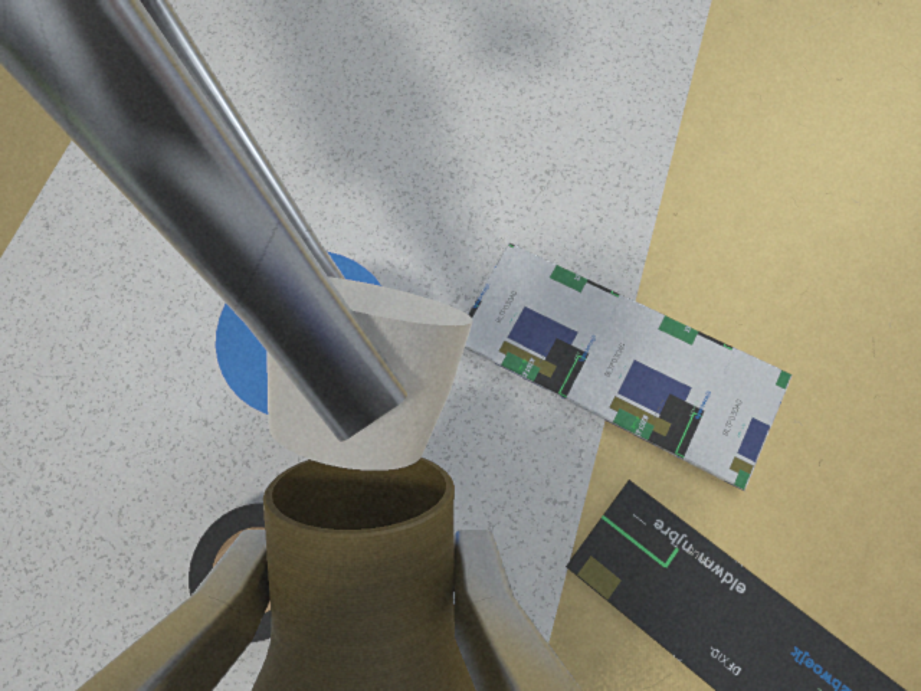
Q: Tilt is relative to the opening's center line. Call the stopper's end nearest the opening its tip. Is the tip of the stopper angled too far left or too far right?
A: Too far left
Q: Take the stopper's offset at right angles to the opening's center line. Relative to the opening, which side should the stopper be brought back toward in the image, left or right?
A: Right
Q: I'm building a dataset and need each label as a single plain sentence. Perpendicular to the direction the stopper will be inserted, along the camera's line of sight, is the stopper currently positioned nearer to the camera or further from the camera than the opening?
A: It is positioned nearer to the camera.
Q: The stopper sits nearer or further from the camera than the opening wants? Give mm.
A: Nearer, 4.4 mm.
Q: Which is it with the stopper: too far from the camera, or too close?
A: Too close to the camera, 4.4 mm.
